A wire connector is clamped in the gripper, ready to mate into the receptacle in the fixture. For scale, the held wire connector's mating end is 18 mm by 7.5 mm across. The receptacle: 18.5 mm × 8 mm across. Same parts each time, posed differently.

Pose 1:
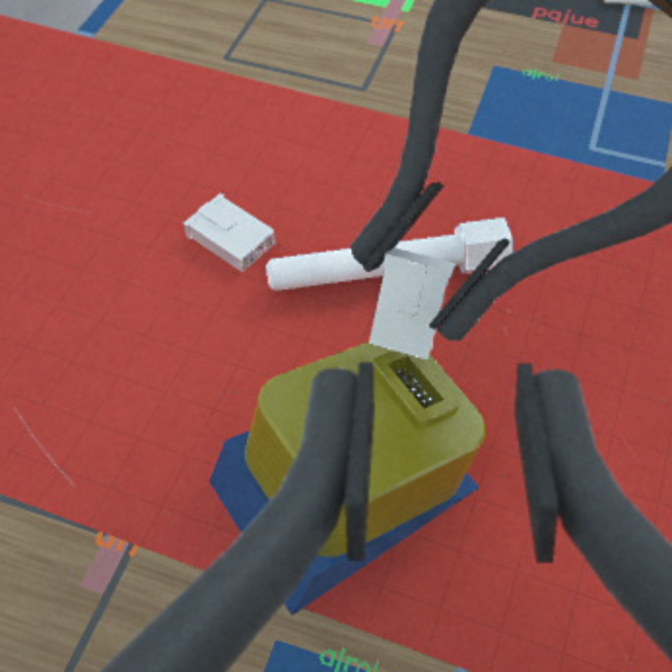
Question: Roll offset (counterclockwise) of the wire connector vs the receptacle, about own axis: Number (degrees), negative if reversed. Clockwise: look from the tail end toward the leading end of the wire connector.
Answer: 37
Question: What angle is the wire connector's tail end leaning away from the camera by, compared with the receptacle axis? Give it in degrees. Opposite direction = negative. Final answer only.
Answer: 21
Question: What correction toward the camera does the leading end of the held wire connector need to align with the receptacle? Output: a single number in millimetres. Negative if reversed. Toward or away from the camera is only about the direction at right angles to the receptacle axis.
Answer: 6
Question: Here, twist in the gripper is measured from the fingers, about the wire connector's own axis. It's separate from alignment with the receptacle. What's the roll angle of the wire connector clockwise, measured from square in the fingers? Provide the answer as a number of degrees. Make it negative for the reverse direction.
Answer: -11
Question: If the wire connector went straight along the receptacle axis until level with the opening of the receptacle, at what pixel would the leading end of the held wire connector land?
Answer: (396, 357)

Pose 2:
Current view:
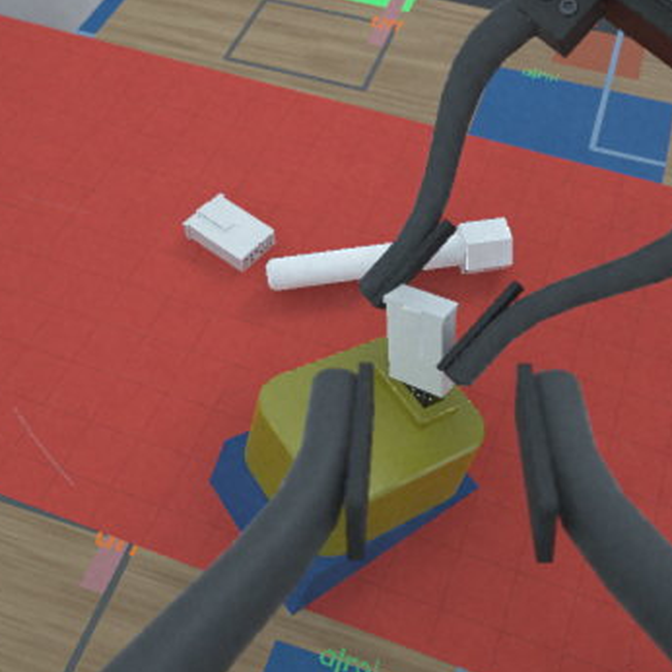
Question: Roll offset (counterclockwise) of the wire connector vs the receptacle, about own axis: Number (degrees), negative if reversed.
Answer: 18
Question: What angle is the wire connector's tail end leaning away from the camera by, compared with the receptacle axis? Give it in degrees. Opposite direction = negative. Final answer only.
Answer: 4
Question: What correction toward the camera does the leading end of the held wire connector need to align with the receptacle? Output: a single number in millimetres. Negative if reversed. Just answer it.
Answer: -2
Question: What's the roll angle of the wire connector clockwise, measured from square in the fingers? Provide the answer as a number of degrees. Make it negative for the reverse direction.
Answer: -7
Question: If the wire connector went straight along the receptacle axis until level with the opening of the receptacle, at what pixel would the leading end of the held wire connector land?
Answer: (419, 387)
